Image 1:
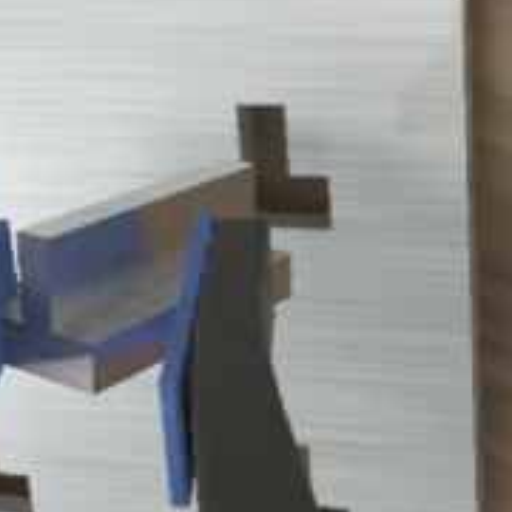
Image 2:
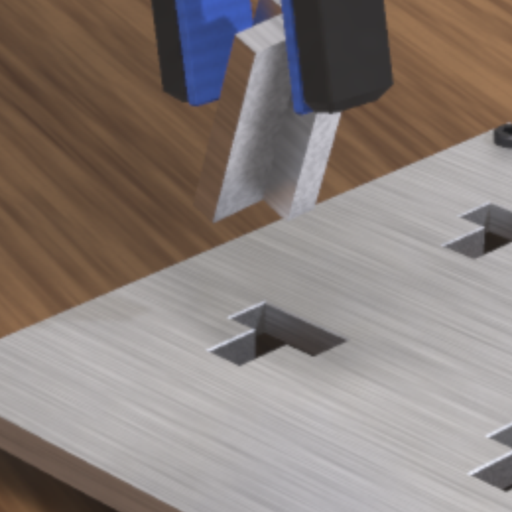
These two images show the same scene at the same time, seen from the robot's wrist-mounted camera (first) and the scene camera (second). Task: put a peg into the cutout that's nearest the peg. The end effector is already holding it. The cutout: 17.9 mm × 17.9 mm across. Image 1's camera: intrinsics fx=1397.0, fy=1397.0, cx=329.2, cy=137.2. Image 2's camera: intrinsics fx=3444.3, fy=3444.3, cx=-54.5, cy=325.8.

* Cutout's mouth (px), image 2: x=265, y=338
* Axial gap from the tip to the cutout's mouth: 23 mm
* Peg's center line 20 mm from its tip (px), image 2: x=267, y=96
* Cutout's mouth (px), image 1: x=264, y=167
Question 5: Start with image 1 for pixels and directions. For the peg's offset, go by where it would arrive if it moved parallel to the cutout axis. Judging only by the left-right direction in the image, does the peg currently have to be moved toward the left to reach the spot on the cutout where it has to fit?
Yes
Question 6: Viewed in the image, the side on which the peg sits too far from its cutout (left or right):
Right
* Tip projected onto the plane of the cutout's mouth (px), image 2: x=240, y=331
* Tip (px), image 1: x=240, y=223
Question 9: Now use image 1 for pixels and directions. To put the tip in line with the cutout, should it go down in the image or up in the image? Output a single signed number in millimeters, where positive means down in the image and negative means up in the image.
1
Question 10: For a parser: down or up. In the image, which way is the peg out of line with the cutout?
up
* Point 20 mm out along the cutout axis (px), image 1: x=216, y=221
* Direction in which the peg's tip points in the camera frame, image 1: [0.58, -0.21, 0.79]
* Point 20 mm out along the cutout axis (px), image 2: x=267, y=220
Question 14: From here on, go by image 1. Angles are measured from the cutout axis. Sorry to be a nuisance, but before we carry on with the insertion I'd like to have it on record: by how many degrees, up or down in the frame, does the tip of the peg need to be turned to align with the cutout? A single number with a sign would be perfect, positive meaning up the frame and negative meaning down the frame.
+4°
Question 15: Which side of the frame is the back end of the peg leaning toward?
Left
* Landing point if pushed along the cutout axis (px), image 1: x=294, y=160
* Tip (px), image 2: x=241, y=195
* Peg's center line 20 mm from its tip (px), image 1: x=127, y=269
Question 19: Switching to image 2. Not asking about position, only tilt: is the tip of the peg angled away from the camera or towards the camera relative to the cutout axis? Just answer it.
Away
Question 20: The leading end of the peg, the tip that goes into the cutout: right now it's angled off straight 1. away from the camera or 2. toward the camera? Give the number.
1
